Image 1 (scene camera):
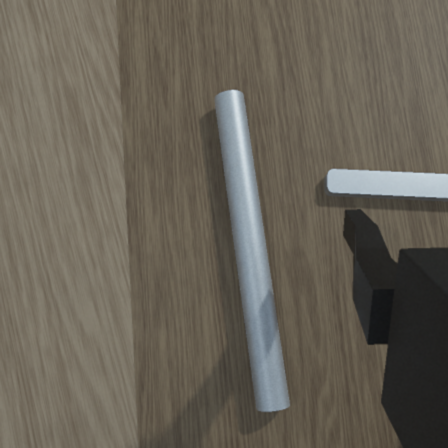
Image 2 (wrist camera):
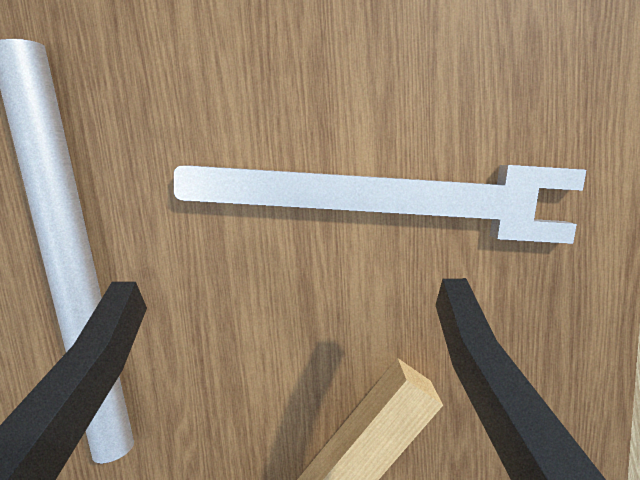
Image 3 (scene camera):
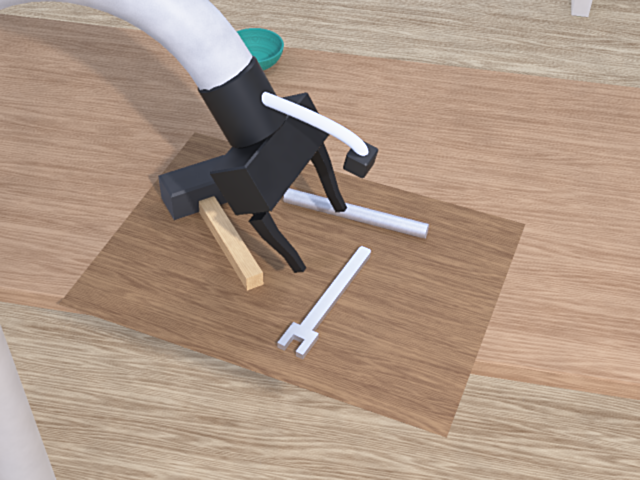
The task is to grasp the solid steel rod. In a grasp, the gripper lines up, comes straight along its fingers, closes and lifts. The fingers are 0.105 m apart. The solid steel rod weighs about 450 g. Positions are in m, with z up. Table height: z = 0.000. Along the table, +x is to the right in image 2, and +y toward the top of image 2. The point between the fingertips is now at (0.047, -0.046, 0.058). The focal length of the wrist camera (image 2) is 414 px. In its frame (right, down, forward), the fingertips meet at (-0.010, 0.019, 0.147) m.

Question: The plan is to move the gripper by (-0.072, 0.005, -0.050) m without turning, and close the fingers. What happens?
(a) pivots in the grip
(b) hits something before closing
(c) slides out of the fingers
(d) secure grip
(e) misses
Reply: d
